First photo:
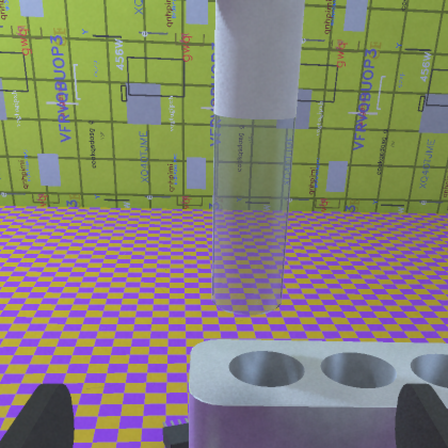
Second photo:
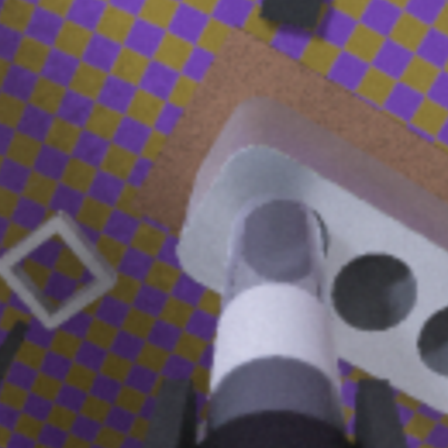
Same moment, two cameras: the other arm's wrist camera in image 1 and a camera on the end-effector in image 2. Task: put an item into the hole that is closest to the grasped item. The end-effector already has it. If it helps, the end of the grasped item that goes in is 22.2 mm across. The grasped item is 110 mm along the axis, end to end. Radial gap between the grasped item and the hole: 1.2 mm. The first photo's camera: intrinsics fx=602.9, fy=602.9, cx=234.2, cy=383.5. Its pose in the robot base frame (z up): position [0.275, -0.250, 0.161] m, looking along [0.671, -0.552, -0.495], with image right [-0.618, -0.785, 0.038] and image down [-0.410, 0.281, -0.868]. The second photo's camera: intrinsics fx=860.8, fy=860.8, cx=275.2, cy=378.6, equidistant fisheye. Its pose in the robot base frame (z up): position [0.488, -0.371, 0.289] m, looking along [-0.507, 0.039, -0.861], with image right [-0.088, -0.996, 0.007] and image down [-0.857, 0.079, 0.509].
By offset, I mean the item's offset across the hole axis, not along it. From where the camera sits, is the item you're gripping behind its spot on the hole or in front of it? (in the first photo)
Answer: Behind
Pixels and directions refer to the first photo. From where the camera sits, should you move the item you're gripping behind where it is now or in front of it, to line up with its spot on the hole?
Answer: In front
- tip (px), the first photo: (246, 302)
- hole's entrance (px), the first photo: (266, 368)
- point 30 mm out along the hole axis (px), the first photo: (273, 279)
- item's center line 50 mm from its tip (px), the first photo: (254, 133)
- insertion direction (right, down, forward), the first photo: [-0.04, 0.87, 0.50]
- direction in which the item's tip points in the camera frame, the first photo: [-0.03, 0.87, 0.50]
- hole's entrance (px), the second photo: (283, 241)
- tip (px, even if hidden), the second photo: (275, 234)
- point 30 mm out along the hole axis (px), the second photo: (285, 287)
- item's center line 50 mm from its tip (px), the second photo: (275, 325)
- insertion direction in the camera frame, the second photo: [-0.01, -0.51, 0.86]
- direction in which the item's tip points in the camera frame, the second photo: [0.00, -0.51, 0.86]
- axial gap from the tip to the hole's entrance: 19.6 mm
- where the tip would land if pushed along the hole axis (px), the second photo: (274, 208)
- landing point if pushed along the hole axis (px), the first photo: (243, 357)
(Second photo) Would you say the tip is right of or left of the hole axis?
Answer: left
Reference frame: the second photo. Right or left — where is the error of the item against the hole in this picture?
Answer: Left
